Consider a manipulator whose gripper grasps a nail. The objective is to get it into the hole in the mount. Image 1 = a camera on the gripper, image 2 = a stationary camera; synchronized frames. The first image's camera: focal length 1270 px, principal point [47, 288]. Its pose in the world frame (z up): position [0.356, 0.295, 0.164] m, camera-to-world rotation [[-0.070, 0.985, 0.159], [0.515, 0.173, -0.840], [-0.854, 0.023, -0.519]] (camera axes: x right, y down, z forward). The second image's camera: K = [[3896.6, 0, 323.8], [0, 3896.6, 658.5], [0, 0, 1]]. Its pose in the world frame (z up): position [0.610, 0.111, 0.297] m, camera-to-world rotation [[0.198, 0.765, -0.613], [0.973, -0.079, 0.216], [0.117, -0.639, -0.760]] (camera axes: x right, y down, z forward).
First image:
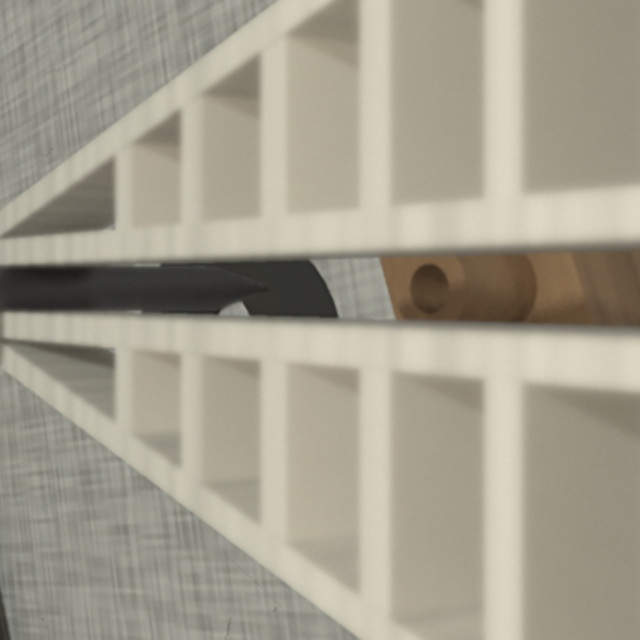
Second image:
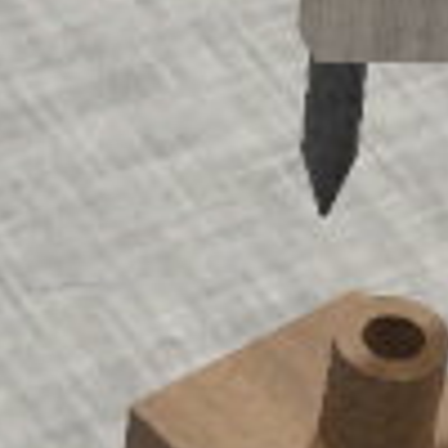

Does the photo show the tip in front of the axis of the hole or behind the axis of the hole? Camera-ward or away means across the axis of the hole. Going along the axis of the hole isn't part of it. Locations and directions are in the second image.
in front
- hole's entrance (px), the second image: [393, 337]
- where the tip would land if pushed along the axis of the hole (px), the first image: [373, 285]
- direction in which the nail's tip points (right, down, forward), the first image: [0.88, 0.00, 0.48]
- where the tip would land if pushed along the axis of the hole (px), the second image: [301, 352]
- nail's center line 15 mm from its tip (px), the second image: [336, 81]
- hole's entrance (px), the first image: [429, 288]
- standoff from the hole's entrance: 16.9 mm
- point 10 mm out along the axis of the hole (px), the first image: [366, 290]
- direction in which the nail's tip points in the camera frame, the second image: [-0.07, 0.65, 0.76]
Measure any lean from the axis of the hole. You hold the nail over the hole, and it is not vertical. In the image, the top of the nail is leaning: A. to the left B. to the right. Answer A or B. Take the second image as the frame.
A
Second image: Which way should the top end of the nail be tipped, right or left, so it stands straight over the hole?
It should be tipped right.
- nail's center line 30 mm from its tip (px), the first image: [33, 288]
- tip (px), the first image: [265, 288]
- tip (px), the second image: [323, 214]
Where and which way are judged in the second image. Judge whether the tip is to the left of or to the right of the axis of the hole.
left
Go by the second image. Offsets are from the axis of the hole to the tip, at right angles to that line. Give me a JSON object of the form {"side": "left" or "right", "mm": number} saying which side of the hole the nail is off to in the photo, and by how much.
{"side": "left", "mm": 7.9}
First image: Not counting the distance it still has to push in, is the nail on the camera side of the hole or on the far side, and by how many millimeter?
On the far side, 8.7 mm.
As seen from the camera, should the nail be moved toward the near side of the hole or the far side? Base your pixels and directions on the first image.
near
